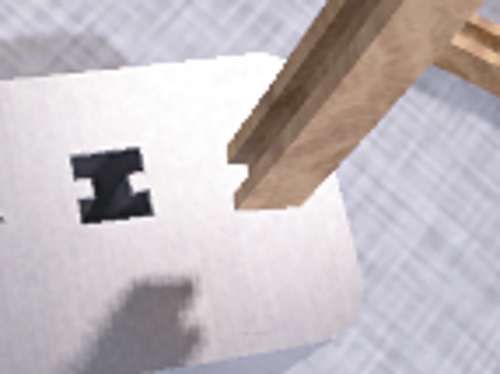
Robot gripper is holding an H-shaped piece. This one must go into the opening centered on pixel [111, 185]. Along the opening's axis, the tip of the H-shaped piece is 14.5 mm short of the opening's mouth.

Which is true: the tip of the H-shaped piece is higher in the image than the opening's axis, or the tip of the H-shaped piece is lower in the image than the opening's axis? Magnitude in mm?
5.7 mm lower
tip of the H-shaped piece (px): (260,179)
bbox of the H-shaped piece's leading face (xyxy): [229, 150, 291, 208]
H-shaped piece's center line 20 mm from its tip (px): (320,106)
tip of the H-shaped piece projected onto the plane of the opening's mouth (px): (225,221)
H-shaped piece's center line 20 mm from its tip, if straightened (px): (320,107)
